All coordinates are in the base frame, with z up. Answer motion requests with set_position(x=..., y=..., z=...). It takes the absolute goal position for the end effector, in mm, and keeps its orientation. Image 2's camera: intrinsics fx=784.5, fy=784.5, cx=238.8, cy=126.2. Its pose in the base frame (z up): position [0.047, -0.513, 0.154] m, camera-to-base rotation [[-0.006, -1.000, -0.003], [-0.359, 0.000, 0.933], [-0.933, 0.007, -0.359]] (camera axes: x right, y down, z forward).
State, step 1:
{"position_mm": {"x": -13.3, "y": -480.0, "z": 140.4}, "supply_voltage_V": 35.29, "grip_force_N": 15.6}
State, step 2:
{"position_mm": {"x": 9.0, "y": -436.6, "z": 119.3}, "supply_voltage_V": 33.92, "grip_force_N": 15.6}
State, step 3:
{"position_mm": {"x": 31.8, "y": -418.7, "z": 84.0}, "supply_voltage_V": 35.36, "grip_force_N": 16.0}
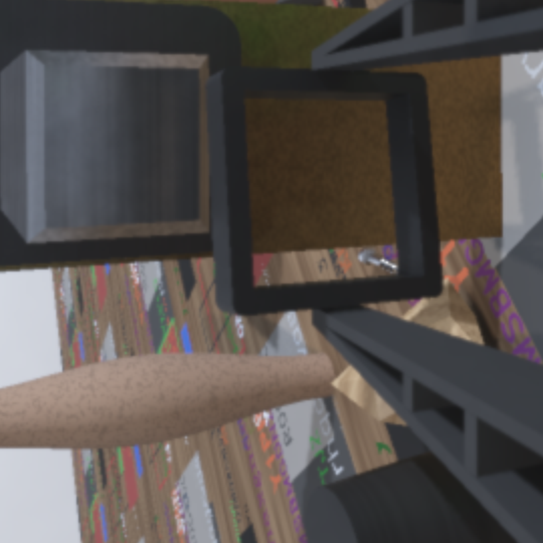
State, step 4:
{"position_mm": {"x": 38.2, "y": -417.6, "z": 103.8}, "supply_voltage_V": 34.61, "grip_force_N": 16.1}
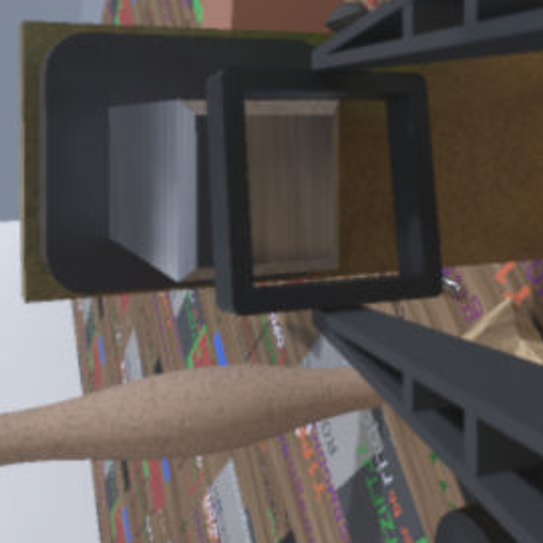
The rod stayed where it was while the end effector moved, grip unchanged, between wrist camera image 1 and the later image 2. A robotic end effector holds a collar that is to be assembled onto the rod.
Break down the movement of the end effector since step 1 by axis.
{"x": 51.5, "y": 62.4, "z": -36.6}
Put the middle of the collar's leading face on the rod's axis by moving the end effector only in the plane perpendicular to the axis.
set_position(x=38.2, y=-417.6, z=110.0)
